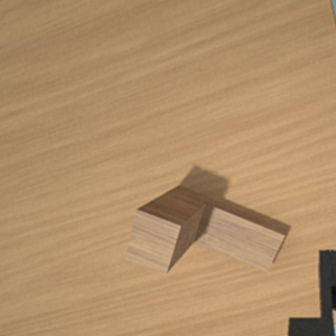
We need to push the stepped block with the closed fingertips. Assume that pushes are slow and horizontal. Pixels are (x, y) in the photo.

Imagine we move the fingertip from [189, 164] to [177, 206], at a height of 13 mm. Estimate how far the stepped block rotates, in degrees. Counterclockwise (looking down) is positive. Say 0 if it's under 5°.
28
